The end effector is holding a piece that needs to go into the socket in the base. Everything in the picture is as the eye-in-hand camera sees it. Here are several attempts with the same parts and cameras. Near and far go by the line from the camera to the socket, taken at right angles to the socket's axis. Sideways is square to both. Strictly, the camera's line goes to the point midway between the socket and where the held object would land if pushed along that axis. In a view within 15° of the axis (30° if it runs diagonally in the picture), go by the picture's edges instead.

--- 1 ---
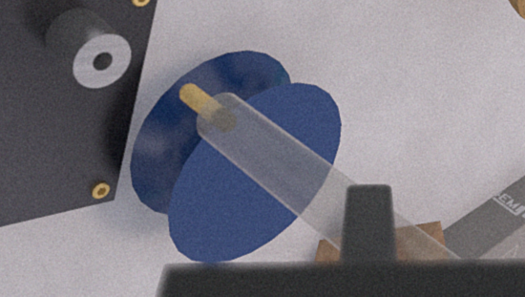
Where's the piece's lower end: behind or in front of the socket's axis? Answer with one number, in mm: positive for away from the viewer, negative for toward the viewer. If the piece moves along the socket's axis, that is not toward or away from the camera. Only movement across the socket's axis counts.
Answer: 3.8
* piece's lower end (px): (186, 91)

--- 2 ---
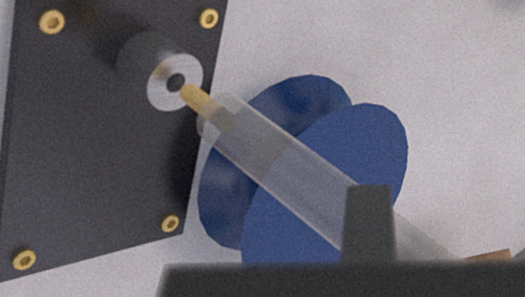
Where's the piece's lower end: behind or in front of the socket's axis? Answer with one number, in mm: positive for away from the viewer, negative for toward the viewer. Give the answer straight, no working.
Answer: 0.0
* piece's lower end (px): (186, 91)

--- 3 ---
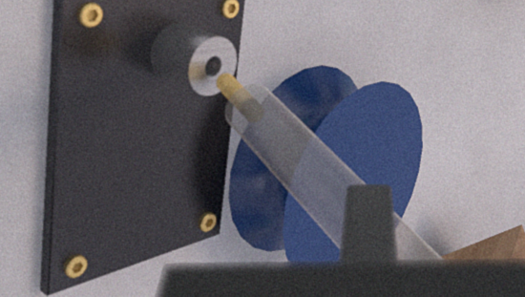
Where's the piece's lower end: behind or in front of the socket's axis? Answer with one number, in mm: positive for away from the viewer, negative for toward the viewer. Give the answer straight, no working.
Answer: 1.4
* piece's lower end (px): (223, 80)

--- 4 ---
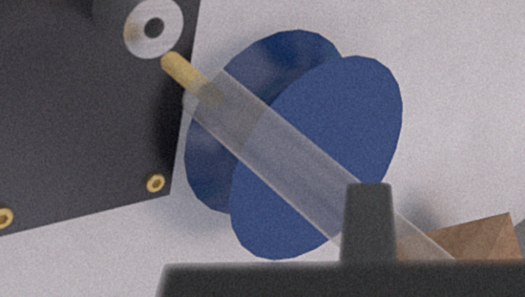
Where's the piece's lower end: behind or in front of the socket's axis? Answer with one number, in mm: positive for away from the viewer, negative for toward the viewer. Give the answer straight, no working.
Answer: 2.1
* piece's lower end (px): (167, 58)

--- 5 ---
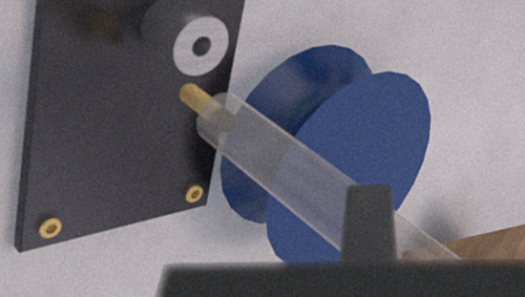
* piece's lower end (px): (186, 91)

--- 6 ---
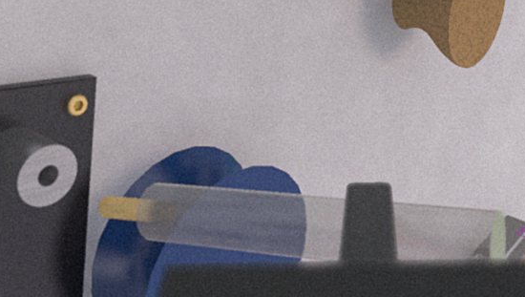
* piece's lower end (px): (104, 206)

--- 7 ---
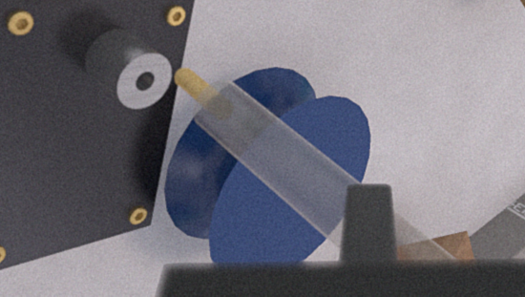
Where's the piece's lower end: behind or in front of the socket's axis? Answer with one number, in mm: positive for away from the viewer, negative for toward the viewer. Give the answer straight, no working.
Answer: -3.4
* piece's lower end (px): (181, 74)

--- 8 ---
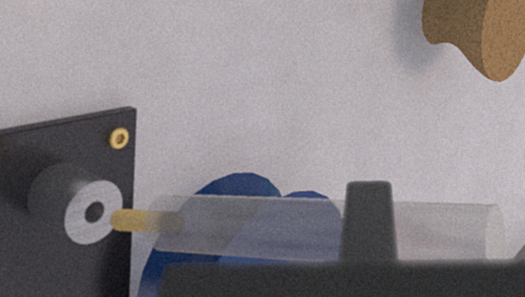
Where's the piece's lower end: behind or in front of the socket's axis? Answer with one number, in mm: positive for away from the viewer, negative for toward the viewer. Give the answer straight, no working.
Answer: -1.2
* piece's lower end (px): (116, 219)
